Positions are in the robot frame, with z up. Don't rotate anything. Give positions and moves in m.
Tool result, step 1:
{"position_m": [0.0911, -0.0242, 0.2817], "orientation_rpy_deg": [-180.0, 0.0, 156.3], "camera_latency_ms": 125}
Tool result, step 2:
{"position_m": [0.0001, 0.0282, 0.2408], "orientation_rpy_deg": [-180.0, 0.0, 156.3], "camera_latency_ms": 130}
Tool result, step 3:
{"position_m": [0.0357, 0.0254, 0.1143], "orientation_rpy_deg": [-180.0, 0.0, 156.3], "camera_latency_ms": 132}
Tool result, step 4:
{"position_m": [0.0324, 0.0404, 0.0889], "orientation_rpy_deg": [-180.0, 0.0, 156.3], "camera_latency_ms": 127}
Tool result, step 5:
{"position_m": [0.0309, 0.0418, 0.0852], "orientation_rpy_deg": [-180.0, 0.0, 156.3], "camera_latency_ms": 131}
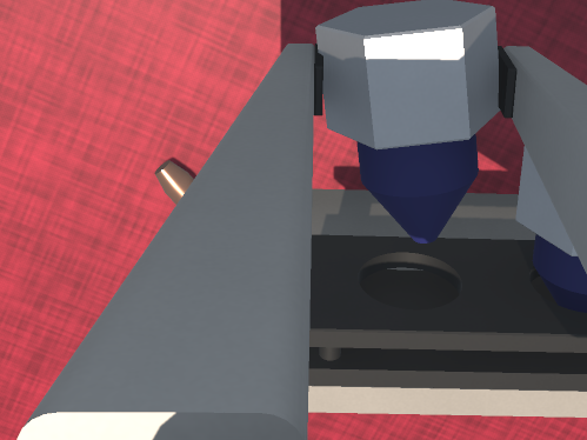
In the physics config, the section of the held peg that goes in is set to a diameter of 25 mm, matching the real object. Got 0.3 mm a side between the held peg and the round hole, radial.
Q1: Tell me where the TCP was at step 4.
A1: [0.0324, 0.0404, 0.0889]
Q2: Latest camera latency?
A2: 131 ms
